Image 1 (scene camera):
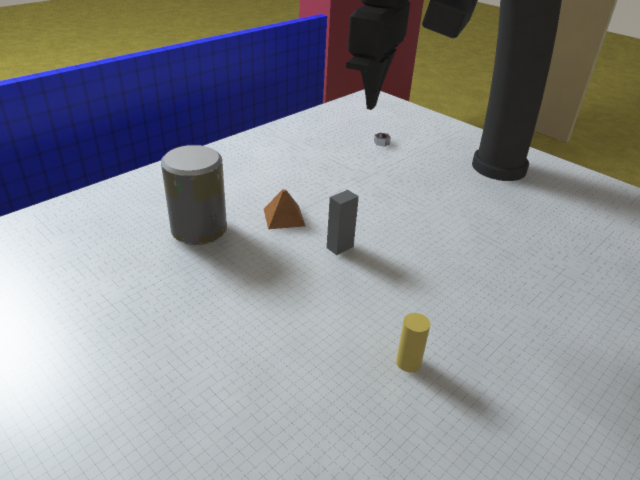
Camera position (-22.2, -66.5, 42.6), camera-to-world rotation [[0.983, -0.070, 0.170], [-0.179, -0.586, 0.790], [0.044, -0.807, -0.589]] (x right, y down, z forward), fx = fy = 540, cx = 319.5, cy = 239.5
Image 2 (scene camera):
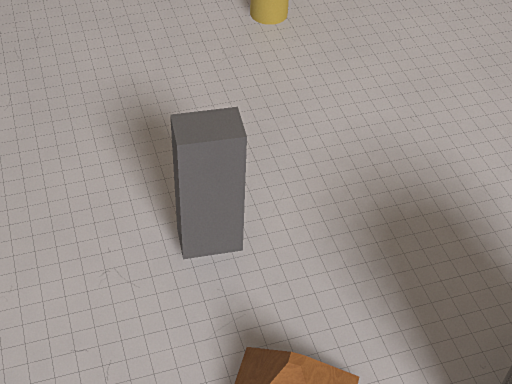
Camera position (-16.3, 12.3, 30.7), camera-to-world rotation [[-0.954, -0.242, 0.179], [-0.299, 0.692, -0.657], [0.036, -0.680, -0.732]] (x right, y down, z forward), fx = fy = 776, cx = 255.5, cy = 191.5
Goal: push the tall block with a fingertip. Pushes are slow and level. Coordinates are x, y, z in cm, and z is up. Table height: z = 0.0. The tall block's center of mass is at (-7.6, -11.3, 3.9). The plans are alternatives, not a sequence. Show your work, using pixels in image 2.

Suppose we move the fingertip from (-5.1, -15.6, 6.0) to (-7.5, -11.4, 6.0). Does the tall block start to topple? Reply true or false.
Center of mass: (209, 187)
Path: (190, 86) to (206, 152)
The push is 6.0 cm up, and the edge of the base is 1.0 cm past the center of mass.
Tipping takes table friction over about 0.2, and most tables have more.
Answer: true

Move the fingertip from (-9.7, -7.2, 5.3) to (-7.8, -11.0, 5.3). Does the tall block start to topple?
Center of mass: (209, 187)
Path: (221, 244) to (209, 172)
The push is 5.3 cm up, and the edge of the base is 1.0 cm past the center of mass.
Tipping takes table friction over about 0.2, and most tables have more.
Answer: Yes.
